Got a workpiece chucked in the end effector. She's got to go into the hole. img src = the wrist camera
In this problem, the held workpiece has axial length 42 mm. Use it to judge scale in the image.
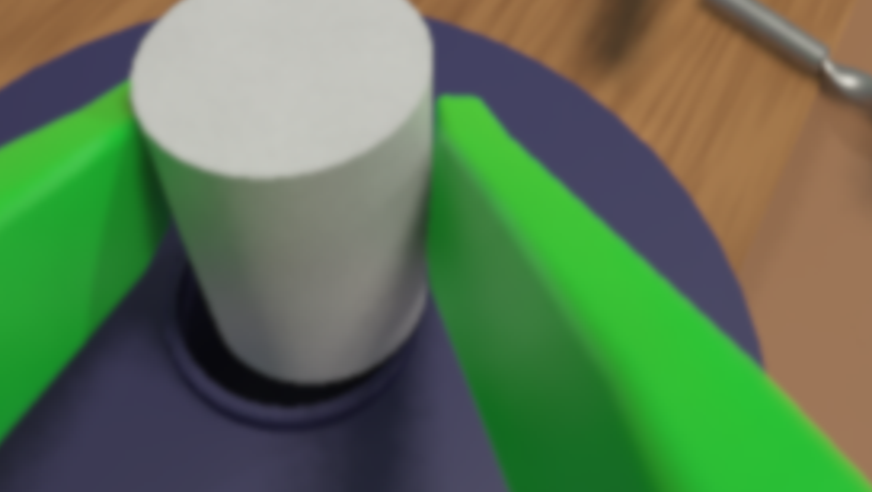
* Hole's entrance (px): x=295, y=295
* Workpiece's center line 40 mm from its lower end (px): x=285, y=72
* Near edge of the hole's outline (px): x=291, y=408
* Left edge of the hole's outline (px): x=175, y=297
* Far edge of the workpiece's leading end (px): x=324, y=205
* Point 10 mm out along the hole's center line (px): x=295, y=258
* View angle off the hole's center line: 27.3°
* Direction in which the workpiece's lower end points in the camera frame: [-0.01, 0.74, 0.67]
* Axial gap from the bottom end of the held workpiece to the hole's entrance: 2.5 mm
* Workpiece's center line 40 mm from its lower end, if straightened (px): x=329, y=107
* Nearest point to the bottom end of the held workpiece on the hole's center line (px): x=295, y=286
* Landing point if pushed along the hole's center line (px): x=321, y=296
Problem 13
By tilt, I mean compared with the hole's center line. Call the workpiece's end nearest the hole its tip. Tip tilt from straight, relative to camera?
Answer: 7.3° toward the camera.
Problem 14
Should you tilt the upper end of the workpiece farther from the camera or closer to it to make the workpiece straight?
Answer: closer
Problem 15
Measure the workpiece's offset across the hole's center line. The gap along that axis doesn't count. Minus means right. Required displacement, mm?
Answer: 3.4 mm
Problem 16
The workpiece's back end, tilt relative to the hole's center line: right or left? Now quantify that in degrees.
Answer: Left, 6.8°
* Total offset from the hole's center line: 3.4 mm
